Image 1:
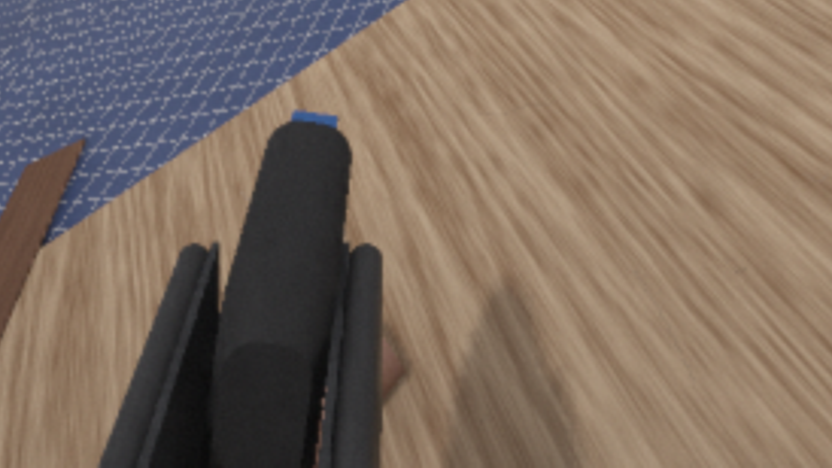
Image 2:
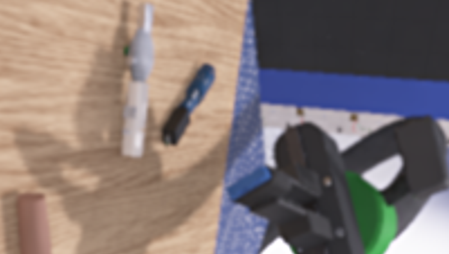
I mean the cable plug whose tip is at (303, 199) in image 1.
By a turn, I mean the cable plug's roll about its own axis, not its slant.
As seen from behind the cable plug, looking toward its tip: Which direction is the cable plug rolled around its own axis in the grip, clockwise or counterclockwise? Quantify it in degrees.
Clockwise, 8 deg

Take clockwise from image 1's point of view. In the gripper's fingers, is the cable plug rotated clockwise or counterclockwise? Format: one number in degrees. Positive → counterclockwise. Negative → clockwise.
-8
